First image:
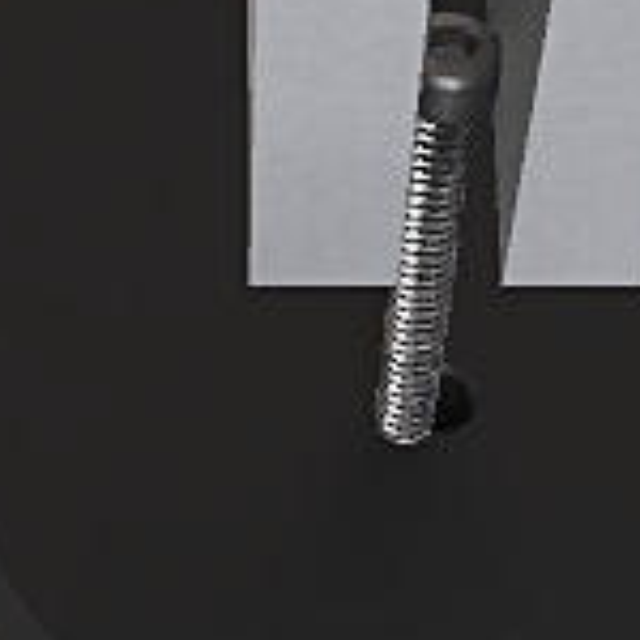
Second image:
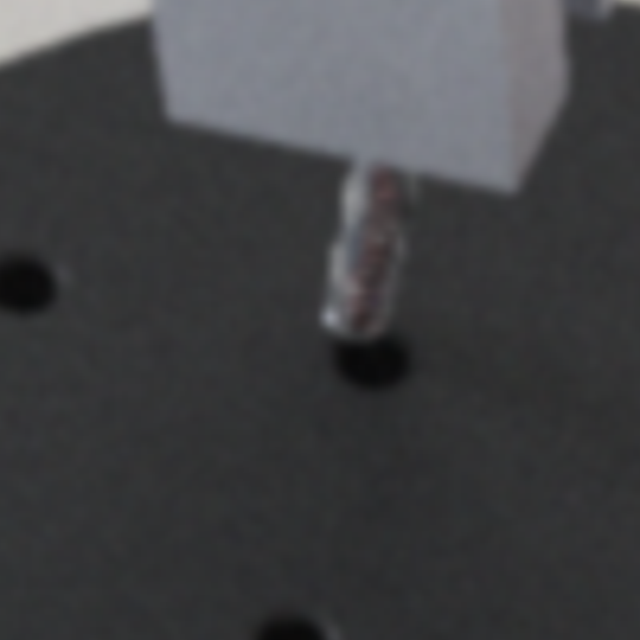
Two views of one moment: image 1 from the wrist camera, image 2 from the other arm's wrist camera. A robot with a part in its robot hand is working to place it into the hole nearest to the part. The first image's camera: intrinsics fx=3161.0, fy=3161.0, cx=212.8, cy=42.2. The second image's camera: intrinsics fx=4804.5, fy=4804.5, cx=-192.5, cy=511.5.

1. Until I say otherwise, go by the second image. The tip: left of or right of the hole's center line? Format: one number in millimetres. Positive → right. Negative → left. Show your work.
Tip at (356, 315), hole at (374, 356)
Gap along the axis ≈ 0.2 mm
Pushed straight in, it lands at (355, 318)
Its miss has a component of 23.2 px left
Scale that way ≈ 21.06 px/mm
Offset = 23.2 / 21.06 = 1.1 mm
Answer: -1.1
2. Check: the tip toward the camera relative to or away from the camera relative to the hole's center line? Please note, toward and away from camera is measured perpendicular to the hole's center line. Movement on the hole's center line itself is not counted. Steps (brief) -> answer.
The second image: tip at (356, 315), hole at (374, 356)
The first image: tip at (404, 422), hole at (437, 397)
Let g be the gap along the axis, d the offset away from the second image's camera, and s the offset to the right in the second image
s ≈ -1.1 mm
In the second image it looks 1.8 mm out along the axis: 0.62 g + 0.78 d = 1.8
In the first image it looks -1.4 mm out along the axis: 0.58 g - 0.35 d + 0.74 s = -1.4
Solving: g = 0.3 mm, d = 2.1 mm
Answer: Away
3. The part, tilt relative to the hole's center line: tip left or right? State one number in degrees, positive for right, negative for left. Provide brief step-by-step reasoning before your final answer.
Tip at (356, 315)
10 mm back along its center line: (381, 186)
If it were straight, that would be at (371, 180)
The difference has a component of 10.0 px right
At about 21.78 px/mm, that's 10.0 / 21.78 = 0.5 mm
Its top leans asin(0.5 / 10) = 3° that way, so its tip points left
Answer: -3
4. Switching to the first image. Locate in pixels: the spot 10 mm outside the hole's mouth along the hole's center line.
(452, 277)
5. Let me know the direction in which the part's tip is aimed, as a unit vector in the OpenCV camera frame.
[-0.03, 0.70, 0.72]
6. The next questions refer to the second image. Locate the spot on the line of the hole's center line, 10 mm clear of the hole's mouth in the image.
(391, 221)
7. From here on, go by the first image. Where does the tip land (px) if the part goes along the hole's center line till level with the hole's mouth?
(403, 424)
